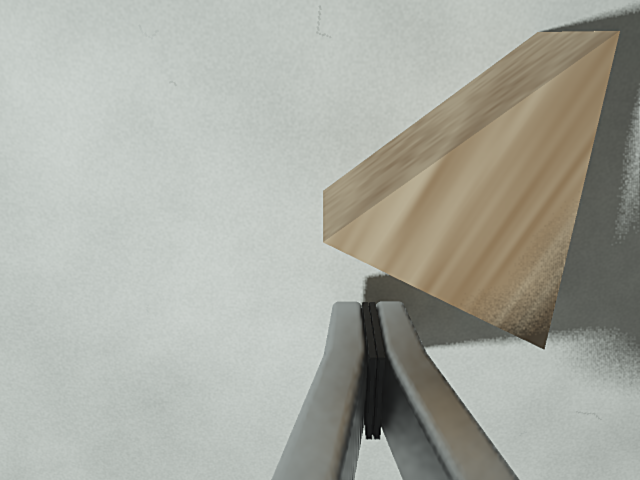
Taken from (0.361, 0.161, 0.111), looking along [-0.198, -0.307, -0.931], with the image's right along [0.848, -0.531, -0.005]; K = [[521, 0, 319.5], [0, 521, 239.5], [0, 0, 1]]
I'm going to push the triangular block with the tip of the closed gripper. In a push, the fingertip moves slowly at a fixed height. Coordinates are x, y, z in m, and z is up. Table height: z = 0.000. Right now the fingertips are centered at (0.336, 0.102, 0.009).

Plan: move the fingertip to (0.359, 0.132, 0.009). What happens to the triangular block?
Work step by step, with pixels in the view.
The push goes from (367, 339) to (390, 175).
In the view, it goes mostly up.
The center of mass is at (466, 193). Projected to the push's height, it's at (459, 185).
The push's line passes left of the center of mass.
Pushing up, left of the center of mass, turns it clockwise.
Answer: It slides, and turns clockwise by about 30° (seen from above).

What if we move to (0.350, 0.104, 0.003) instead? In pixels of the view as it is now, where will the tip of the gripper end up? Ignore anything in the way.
(412, 290)

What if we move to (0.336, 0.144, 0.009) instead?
(260, 185)
